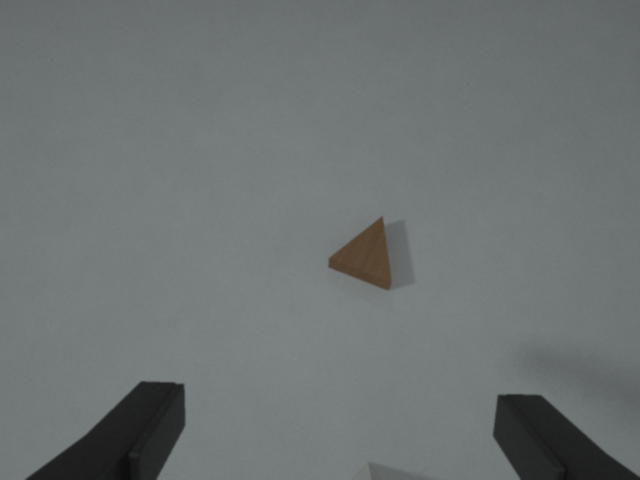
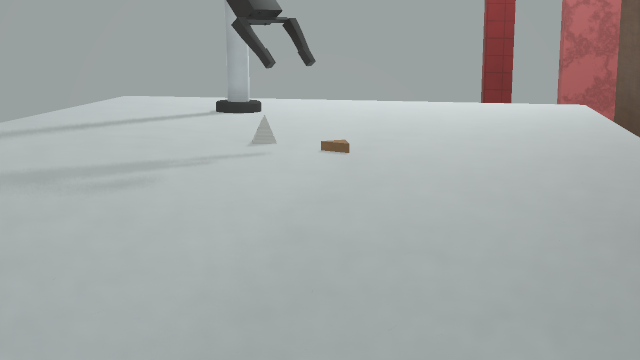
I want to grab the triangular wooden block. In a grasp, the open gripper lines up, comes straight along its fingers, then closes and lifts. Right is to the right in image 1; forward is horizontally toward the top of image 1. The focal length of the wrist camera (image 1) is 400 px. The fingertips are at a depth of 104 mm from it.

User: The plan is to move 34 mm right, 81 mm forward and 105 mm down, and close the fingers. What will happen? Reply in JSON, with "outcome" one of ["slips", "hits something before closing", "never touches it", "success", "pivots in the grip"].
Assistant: {"outcome": "slips"}

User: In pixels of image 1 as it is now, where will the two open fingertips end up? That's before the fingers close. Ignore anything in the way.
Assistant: [315, 282] and [451, 287]
